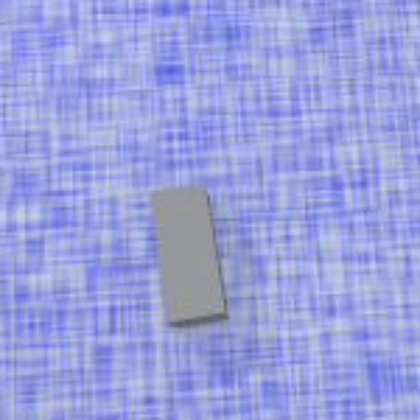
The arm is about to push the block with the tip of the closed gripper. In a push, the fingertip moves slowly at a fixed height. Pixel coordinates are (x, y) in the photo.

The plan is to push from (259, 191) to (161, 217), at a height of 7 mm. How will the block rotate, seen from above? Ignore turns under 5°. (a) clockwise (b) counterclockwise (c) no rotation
b

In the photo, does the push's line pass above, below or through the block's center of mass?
Above it
